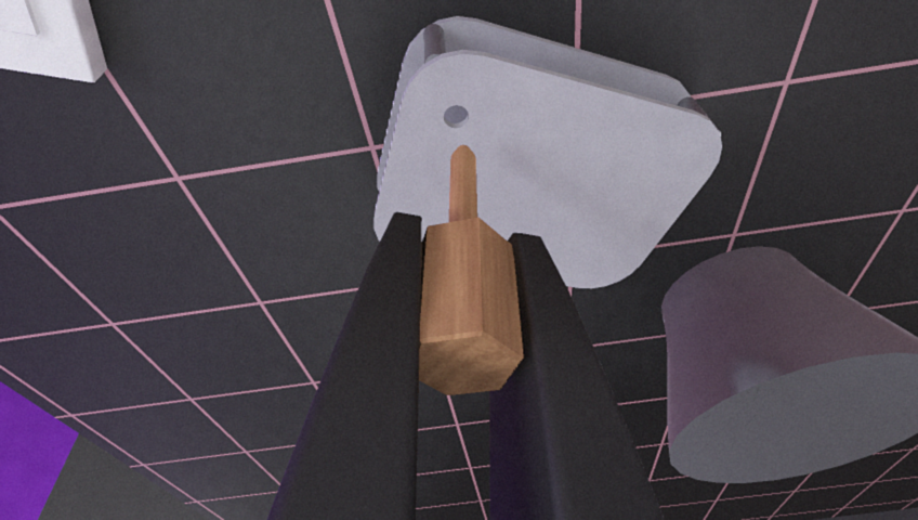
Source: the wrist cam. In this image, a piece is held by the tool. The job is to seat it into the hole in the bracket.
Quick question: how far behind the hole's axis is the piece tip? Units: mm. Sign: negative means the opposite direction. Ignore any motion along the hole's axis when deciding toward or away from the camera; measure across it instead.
4
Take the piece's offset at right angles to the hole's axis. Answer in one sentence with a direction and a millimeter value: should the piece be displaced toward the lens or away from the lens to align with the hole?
It should be displaced 4 mm toward the lens.
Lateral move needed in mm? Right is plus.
-1 mm
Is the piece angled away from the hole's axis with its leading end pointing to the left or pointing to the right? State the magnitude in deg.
4.2° right
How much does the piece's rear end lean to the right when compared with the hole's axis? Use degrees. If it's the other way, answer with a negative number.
-4.2
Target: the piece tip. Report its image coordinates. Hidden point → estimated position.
(463, 150)
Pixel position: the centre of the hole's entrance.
(456, 116)
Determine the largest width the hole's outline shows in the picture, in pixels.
25
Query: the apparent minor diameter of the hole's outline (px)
23
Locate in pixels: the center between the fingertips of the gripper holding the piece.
(458, 241)
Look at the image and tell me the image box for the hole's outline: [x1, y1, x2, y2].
[443, 105, 468, 128]
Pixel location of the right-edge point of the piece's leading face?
(470, 150)
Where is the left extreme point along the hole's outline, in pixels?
(443, 118)
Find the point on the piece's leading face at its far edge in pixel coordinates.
(464, 156)
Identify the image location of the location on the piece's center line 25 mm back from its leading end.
(463, 225)
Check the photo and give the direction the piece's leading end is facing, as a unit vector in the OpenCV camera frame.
[0.01, -0.72, 0.70]
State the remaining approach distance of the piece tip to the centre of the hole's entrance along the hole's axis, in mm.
8 mm
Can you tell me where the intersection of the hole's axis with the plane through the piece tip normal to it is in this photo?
(458, 135)
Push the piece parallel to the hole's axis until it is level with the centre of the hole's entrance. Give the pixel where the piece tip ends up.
(460, 132)
